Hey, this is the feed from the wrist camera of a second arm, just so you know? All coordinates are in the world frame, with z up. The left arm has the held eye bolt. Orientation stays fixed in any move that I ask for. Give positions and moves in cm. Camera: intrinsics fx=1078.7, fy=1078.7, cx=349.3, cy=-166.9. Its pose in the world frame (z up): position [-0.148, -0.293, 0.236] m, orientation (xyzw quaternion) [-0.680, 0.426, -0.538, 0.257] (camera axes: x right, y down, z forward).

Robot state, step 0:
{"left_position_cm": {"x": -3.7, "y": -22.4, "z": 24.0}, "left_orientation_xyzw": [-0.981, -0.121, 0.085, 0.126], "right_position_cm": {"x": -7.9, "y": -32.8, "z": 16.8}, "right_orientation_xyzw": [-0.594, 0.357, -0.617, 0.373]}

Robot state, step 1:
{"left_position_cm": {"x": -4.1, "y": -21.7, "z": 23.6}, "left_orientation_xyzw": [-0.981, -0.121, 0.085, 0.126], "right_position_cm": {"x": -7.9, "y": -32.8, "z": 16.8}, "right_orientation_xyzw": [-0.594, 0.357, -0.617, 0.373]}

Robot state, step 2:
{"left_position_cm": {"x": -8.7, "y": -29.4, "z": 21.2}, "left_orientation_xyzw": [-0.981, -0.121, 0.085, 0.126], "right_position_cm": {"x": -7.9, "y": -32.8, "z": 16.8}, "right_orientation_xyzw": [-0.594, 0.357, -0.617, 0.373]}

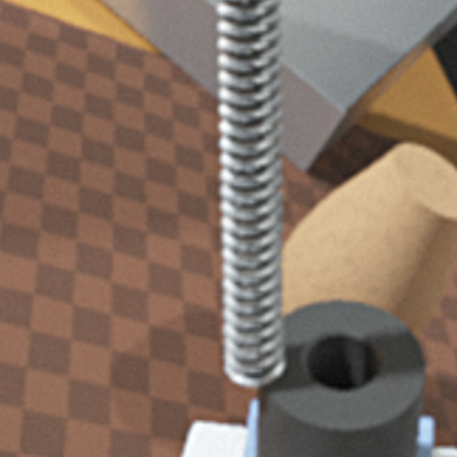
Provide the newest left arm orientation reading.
[-0.981, -0.121, 0.085, 0.126]

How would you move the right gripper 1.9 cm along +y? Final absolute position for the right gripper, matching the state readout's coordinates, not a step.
{"x": -7.9, "y": -30.9, "z": 16.8}

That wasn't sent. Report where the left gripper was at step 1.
{"x": -4.1, "y": -21.7, "z": 23.6}

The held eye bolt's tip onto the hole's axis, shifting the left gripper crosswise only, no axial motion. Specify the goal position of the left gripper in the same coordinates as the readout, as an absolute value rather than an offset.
{"x": -8.5, "y": -29.9, "z": 21.5}
